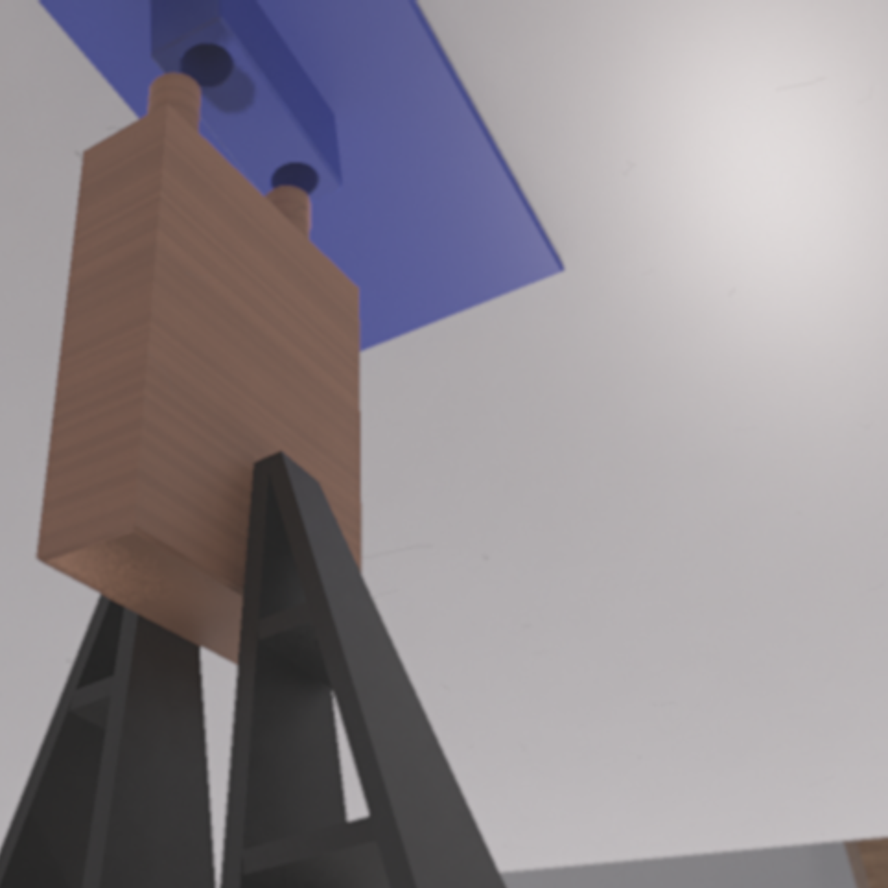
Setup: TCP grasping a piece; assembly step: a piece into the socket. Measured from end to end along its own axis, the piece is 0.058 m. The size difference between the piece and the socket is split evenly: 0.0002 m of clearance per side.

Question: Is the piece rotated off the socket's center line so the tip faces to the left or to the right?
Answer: Right
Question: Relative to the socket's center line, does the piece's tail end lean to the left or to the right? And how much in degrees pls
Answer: 4.6° left
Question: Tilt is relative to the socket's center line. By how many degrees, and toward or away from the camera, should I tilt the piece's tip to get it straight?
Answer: 3.2 degrees, away from the camera.
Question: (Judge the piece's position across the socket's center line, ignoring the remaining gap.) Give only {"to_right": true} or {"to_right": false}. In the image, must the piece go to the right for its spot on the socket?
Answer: {"to_right": true}
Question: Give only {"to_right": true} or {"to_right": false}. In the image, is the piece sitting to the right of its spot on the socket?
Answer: {"to_right": false}
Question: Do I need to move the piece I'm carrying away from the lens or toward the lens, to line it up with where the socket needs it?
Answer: I need to move it away from the lens.
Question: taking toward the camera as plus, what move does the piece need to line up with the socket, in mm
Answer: -4.8 mm
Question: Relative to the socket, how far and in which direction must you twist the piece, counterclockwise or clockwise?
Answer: Twist it 6.2° clockwise.
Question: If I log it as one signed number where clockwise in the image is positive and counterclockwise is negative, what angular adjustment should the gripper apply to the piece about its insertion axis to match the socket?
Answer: 6.2°
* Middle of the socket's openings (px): (252, 126)
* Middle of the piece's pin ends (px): (233, 146)
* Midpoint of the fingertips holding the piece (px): (221, 501)
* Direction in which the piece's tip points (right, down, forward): [0.04, -0.89, 0.45]
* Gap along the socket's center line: 8.4 mm
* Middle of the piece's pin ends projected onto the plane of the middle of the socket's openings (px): (230, 96)
